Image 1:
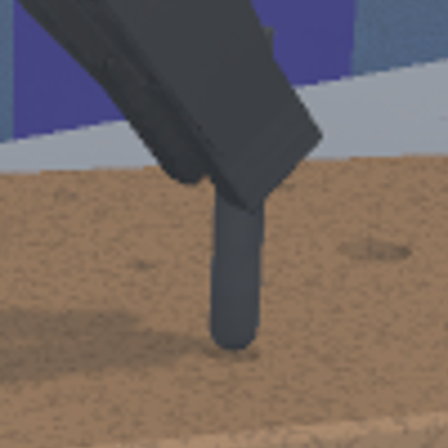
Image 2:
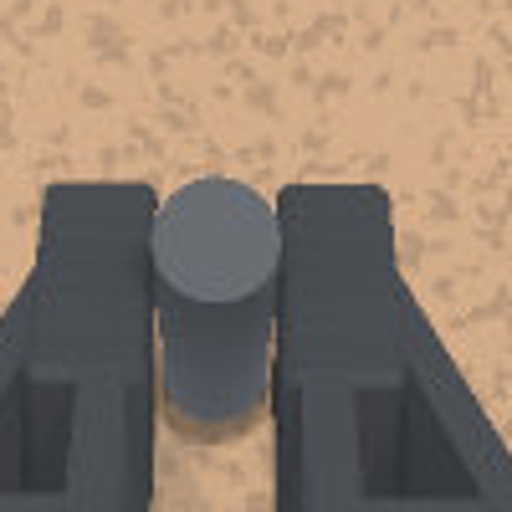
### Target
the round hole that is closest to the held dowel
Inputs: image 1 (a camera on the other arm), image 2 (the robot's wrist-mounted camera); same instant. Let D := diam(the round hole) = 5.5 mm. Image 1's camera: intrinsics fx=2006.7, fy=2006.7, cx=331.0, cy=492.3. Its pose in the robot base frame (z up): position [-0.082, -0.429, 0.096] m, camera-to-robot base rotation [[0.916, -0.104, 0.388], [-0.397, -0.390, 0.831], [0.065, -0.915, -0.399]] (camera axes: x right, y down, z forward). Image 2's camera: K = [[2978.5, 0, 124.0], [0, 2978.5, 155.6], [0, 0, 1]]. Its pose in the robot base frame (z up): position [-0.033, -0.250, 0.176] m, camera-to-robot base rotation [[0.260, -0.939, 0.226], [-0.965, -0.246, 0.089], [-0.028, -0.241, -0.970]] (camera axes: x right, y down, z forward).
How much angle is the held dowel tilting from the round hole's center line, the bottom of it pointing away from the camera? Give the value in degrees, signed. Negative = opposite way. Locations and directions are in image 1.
0
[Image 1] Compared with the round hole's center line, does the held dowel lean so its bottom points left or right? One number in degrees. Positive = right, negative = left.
0
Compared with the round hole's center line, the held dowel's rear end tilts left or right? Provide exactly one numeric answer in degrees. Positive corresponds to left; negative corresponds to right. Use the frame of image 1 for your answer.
0
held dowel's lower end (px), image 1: (232, 349)
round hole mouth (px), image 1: (231, 351)
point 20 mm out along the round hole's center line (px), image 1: (240, 164)
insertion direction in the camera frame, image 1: [-0.06, 0.91, 0.40]
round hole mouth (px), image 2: (214, 382)
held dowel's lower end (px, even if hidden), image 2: (214, 379)
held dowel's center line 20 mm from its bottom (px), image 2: (215, 304)
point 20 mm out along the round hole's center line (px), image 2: (214, 307)
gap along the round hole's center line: 0 mm
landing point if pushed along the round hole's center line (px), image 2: (214, 379)
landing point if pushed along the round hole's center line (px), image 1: (232, 350)
